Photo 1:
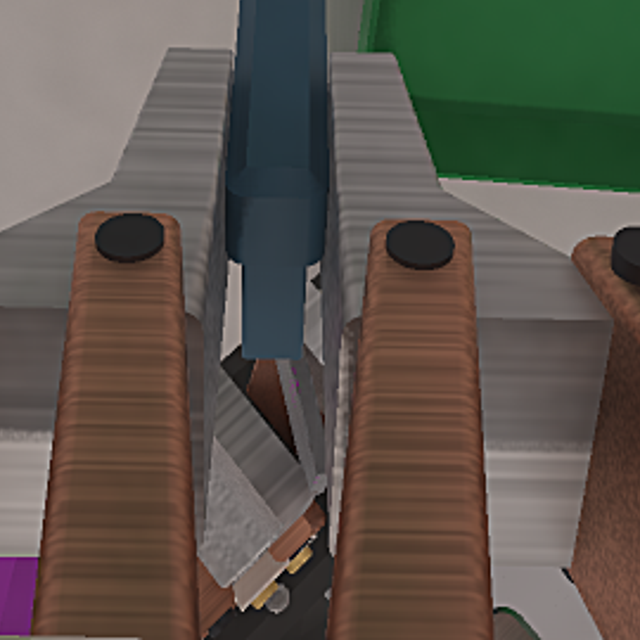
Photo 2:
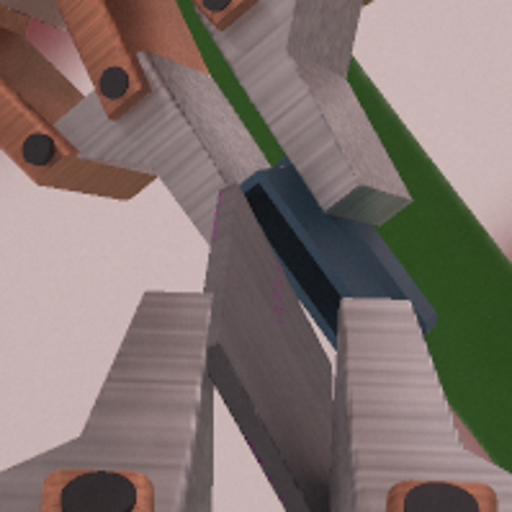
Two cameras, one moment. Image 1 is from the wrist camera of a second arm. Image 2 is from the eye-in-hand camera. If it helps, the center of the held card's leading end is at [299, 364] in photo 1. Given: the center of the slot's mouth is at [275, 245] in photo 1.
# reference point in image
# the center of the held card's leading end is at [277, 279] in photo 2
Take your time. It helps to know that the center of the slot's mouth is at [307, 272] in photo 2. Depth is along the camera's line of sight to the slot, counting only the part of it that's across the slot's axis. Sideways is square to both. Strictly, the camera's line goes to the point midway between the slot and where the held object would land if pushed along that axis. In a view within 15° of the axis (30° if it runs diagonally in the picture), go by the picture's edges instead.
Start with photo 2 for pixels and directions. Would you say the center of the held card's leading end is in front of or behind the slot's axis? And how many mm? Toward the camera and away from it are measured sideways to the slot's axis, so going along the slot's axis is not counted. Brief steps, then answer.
Photo 2: leading end at [277, 279], slot at [307, 272]
Photo 1: leading end at [299, 364], slot at [275, 245]
Let g be the gap along the axis, d the offset away from photo 2's camera, and s the offset downward in photo 2
s ≈ -0.8 mm
In photo 2 it looks 3.2 mm out along the axis: 0.3 g + 0.95 d + 0.01 s = 3.2
In photo 1 it looks 13.4 mm out along the axis: 0.64 g + 0.15 d - 0.75 s = 13.4
Solving: g = 20.7 mm, d = -3.2 mm
Final answer: in front, 3.2 mm

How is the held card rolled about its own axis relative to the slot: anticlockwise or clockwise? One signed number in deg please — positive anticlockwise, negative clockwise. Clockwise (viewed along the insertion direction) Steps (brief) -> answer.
Across its leading end, its midline runs from [268, 282] to [286, 275]
Matched to the slot, that would run from [269, 284] to [284, 273]
So it's rolled about 16° clockwise
Final answer: -16

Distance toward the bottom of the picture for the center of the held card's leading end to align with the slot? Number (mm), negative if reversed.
0.8

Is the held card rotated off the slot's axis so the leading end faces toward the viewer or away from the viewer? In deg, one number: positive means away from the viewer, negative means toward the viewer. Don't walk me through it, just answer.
5

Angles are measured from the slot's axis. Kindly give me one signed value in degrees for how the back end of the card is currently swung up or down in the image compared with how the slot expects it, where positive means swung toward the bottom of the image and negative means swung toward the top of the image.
+25°

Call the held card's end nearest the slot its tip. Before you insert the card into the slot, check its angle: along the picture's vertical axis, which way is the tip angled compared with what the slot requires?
Up

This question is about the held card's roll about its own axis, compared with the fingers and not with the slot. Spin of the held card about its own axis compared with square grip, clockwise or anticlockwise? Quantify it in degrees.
anticlockwise, 27°
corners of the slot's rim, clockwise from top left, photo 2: [237, 198], [258, 181], [379, 349], [357, 365]
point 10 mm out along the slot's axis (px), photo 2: [284, 284]
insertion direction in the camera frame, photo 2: [0.28, -0.05, 0.96]
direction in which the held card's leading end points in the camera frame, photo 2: [0.00, -0.38, 0.93]
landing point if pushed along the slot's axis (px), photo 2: [326, 256]
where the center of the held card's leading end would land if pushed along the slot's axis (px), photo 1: [305, 247]
